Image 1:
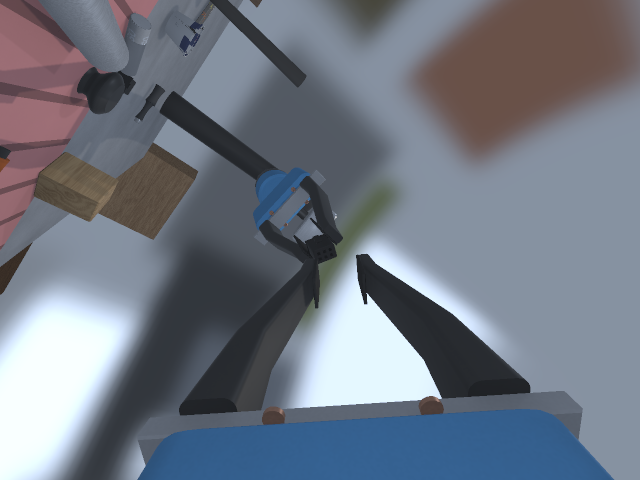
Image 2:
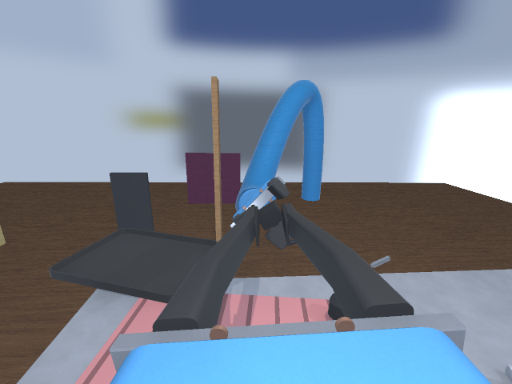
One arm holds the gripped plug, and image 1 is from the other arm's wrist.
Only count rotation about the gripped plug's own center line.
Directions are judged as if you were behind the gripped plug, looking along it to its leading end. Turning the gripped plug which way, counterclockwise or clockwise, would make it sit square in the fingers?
Clockwise
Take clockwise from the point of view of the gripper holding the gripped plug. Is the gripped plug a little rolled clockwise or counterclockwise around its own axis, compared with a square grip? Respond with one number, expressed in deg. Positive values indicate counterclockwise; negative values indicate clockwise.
+28.8
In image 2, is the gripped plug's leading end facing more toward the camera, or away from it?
Away
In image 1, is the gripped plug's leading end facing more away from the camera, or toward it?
Toward
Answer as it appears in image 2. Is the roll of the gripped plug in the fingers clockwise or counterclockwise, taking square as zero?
Counterclockwise
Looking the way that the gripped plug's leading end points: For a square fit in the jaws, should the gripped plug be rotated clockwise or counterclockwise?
Clockwise
